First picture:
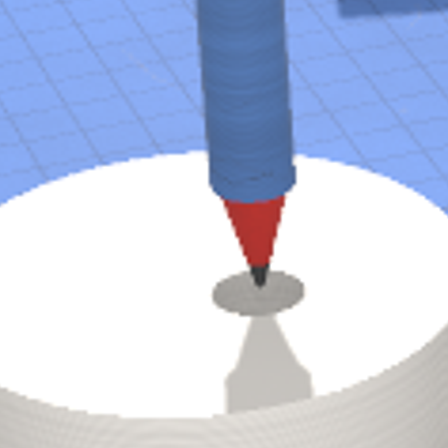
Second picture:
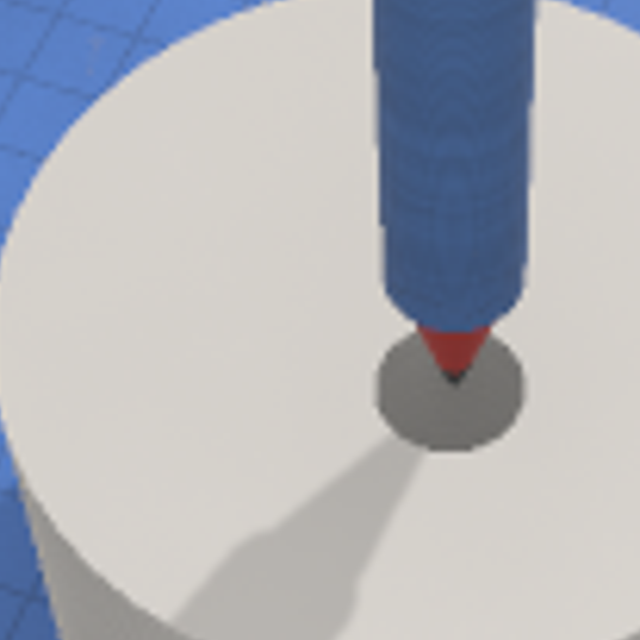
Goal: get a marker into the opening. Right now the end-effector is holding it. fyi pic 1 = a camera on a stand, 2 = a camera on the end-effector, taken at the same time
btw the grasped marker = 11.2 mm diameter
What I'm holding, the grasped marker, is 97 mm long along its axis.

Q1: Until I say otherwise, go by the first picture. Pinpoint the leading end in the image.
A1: (260, 285)
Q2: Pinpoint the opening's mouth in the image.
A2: (258, 292)
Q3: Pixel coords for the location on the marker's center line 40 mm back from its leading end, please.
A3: (240, 10)
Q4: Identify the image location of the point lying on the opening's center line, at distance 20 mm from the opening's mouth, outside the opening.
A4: (248, 158)
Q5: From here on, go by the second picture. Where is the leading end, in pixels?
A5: (454, 380)
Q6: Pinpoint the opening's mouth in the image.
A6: (450, 387)
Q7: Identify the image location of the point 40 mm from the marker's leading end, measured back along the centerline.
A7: (454, 67)
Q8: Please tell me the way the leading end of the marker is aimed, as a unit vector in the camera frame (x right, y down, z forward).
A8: [0.00, 0.59, 0.81]
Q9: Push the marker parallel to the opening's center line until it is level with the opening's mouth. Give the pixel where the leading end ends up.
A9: (454, 387)
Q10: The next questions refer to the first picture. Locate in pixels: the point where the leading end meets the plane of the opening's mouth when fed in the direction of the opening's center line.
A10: (260, 291)
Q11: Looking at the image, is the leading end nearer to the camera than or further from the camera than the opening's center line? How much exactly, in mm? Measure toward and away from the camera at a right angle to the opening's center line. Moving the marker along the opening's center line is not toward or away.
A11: further, 0.2 mm
